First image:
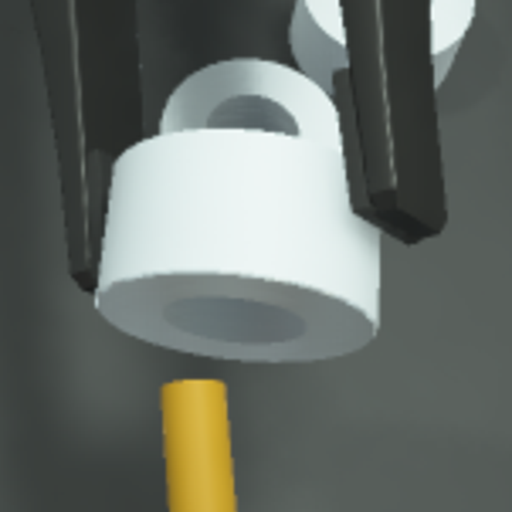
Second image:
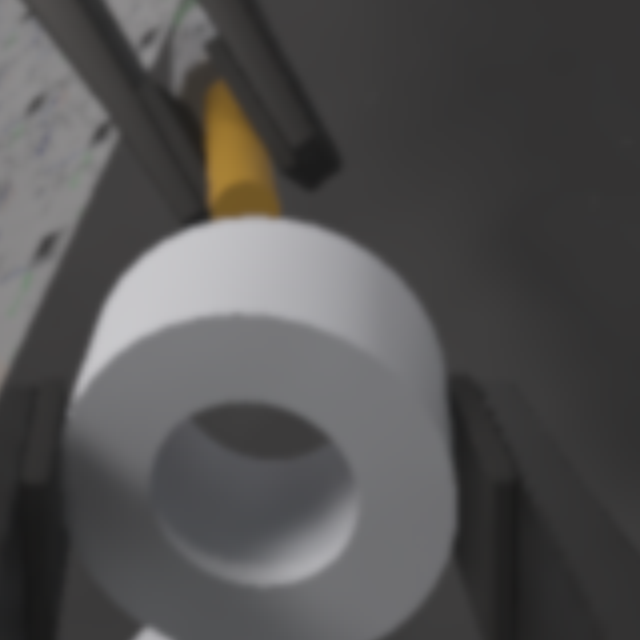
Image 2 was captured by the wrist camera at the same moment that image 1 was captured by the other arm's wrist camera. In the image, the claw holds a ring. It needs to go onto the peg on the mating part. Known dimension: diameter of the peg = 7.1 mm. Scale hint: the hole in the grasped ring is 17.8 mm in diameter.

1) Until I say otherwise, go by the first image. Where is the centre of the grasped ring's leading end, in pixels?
(233, 321)
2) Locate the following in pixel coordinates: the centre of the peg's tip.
(192, 386)
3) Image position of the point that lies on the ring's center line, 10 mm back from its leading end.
(240, 244)
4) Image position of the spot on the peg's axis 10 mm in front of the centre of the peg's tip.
(185, 298)
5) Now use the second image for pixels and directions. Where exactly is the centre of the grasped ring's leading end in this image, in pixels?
(266, 379)
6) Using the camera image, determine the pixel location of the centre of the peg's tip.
(246, 214)
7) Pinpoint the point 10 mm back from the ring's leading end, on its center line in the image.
(259, 440)
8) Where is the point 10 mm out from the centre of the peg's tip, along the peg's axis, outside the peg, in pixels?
(251, 248)
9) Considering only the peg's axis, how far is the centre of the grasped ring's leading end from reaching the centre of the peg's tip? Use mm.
10.2 mm
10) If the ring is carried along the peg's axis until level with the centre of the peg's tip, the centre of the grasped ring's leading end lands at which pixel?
(260, 335)
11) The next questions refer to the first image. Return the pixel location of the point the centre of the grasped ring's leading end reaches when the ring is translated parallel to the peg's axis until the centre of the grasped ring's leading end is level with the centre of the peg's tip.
(241, 405)
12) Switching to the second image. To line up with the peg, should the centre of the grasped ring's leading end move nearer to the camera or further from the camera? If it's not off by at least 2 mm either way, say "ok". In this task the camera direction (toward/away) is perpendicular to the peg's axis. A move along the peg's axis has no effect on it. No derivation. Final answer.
Nearer
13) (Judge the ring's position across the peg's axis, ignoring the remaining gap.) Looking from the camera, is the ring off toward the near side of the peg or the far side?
Far side
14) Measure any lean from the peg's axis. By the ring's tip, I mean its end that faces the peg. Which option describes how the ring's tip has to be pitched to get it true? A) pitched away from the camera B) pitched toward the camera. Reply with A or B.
A
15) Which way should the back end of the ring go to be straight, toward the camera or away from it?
Toward the camera, by 6°.
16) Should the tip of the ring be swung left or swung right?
It should be swung left.
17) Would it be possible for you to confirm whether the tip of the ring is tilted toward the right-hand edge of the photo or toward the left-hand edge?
It is tilted toward the right-hand edge.
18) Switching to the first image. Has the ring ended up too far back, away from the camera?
Yes
